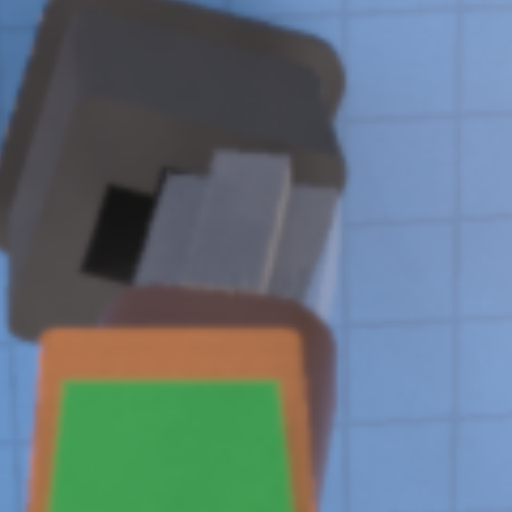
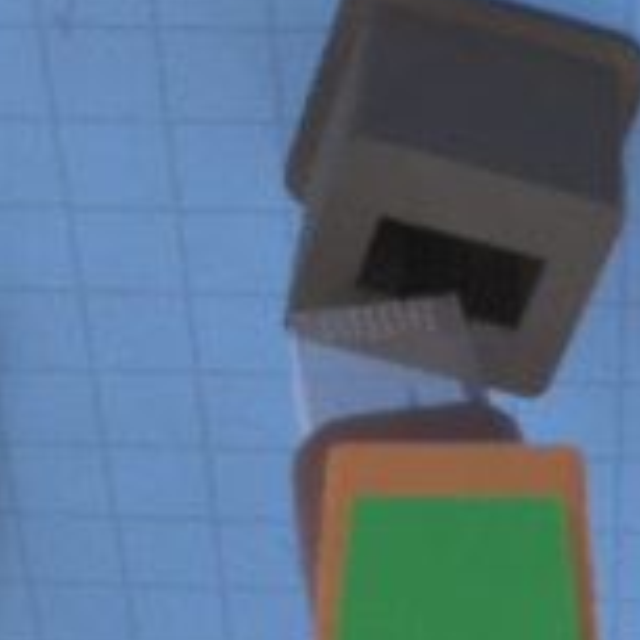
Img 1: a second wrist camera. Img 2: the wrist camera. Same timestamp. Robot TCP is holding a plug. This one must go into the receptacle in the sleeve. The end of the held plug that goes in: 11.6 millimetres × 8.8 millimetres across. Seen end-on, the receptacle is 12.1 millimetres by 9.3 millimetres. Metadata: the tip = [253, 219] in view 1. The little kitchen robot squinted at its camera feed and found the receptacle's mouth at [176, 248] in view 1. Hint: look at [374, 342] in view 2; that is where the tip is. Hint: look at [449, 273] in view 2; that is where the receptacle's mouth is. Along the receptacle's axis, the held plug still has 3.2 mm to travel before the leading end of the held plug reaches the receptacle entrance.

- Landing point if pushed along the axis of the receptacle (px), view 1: [249, 198]
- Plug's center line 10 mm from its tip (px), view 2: [396, 429]
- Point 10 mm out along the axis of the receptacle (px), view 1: [186, 320]

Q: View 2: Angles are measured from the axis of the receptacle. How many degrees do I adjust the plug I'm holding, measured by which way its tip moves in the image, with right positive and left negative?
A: 13°

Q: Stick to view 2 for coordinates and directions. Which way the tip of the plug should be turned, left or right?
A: It should be turned to the right.
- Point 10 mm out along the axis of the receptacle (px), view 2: [440, 376]

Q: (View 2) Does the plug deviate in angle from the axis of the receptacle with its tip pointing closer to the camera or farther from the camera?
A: Farther

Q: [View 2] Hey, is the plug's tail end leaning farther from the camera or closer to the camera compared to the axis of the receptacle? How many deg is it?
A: 10 deg closer
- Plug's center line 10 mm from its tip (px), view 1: [231, 310]

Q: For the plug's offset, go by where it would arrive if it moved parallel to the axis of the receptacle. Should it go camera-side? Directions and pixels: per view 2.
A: Yes.

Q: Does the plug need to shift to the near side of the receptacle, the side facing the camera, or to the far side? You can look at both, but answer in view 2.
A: near

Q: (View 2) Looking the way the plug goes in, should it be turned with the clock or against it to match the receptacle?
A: With it

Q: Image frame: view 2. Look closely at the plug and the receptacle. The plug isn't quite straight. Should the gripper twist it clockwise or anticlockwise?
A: clockwise
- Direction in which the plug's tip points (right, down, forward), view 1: [0.17, -0.41, 0.90]
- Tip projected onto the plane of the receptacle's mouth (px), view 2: [378, 310]

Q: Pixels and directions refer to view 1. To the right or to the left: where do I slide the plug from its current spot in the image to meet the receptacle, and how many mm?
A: To the left, 5.6 mm
